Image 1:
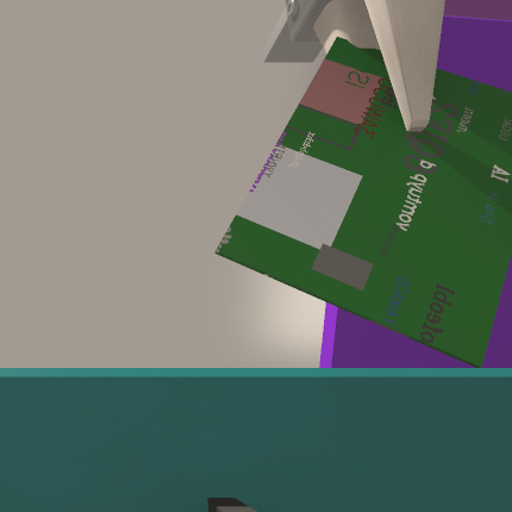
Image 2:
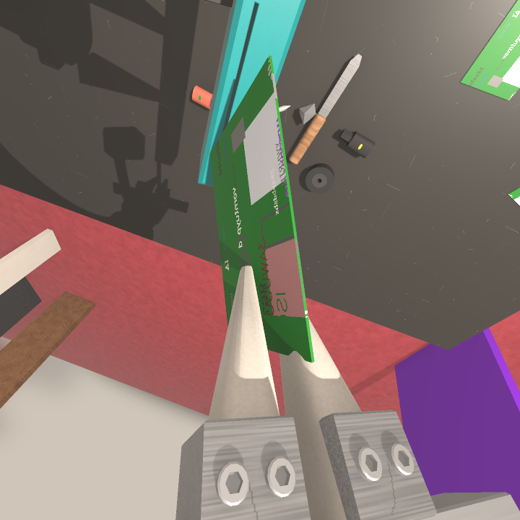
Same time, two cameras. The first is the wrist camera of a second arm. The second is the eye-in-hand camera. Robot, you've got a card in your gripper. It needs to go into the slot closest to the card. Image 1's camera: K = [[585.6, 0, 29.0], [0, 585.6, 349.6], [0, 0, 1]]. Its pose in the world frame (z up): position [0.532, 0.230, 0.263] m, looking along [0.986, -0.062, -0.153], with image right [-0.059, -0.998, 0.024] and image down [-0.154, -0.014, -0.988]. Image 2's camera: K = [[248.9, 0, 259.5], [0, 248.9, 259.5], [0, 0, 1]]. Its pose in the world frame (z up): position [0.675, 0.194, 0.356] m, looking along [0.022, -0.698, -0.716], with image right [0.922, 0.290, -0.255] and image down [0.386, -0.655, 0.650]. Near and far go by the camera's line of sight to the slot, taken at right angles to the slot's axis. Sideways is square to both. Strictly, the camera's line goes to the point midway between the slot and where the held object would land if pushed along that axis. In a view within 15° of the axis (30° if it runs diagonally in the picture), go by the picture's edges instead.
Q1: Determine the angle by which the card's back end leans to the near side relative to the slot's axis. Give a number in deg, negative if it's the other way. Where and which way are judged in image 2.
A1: -34.4
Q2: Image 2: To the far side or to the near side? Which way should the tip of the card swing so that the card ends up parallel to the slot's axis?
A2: far side
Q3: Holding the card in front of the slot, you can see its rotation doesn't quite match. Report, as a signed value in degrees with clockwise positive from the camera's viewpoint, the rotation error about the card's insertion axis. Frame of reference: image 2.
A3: +4.8 degrees
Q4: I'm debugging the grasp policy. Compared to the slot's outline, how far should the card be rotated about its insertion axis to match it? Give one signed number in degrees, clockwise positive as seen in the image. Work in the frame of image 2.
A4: -4.8°
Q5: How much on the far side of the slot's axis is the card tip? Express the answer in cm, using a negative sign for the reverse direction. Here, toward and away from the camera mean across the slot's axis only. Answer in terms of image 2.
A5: 0.38
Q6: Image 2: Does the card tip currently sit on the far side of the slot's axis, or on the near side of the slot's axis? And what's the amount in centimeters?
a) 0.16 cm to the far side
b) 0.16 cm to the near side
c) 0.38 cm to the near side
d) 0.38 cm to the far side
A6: d
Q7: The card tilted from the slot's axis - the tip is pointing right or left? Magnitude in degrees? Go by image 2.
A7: 0.4° left
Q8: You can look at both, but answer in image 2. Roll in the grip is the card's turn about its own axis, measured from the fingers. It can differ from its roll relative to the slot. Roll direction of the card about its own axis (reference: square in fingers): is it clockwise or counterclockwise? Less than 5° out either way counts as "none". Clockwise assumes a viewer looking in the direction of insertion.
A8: clockwise
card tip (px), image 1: (339, 307)
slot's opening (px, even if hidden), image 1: (328, 372)
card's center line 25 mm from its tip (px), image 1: (373, 224)
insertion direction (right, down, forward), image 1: [0.00, 0.97, -0.23]
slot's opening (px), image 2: (233, 93)
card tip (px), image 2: (233, 116)
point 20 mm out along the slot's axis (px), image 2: (236, 110)
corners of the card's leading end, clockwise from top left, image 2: (266, 58), (269, 59), (212, 152), (210, 151)
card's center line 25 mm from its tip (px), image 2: (240, 178)
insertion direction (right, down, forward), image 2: [-0.11, -0.75, 0.66]
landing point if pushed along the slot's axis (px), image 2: (232, 104)
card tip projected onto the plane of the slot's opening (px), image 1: (347, 372)
